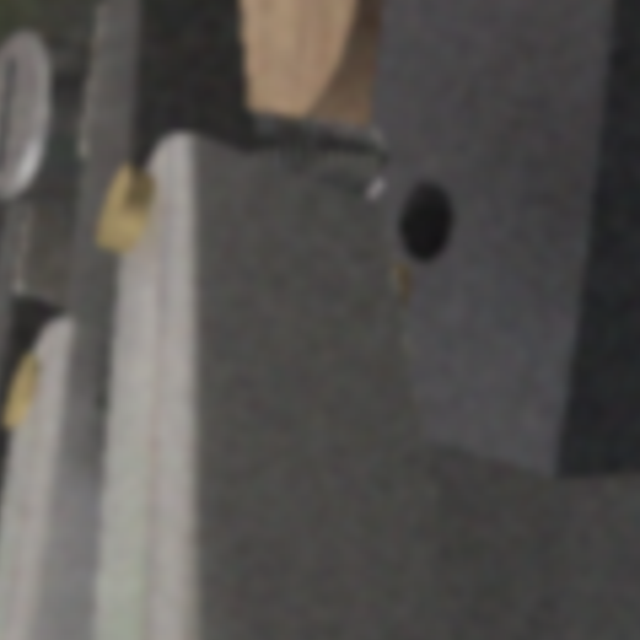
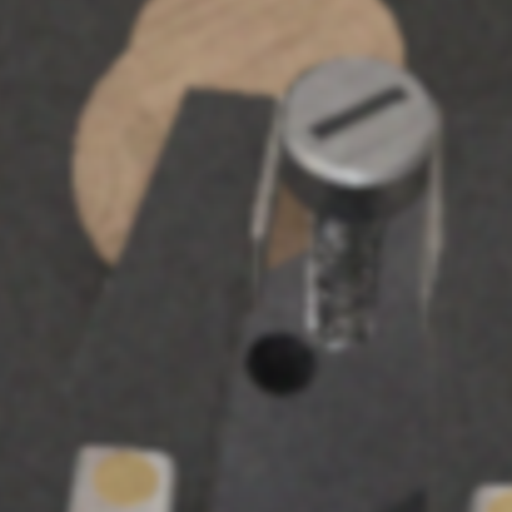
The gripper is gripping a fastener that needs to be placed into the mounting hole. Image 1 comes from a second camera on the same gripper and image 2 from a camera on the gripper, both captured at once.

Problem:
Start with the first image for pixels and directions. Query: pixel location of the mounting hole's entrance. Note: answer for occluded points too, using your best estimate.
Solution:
[425, 221]
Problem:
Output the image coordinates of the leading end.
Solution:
[367, 163]
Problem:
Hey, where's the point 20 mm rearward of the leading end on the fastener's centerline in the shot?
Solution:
[200, 141]
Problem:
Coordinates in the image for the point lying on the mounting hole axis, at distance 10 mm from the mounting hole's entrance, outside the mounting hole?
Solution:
[355, 213]
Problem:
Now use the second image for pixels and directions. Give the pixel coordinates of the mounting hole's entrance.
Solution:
[280, 363]
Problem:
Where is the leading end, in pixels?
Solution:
[338, 321]
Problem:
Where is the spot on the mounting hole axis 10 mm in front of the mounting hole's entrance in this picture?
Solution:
[283, 327]
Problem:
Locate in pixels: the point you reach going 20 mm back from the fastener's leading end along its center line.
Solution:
[347, 230]
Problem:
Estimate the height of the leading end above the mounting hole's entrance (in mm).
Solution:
12.2
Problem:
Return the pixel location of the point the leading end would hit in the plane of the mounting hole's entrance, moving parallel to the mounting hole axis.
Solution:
[331, 366]
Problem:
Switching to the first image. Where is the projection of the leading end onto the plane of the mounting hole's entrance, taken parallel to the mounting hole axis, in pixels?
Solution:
[453, 176]
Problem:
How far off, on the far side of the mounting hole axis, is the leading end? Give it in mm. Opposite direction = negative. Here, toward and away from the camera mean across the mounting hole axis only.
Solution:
-3.6
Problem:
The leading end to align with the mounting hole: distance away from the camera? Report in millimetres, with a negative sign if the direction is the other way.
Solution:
3.6
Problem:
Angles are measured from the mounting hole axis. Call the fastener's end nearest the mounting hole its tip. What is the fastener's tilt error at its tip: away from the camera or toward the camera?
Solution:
The tip is off by 2° toward the camera.
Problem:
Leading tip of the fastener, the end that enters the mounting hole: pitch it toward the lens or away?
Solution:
Away
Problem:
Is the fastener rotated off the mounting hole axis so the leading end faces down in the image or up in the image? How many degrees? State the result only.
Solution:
0 degrees
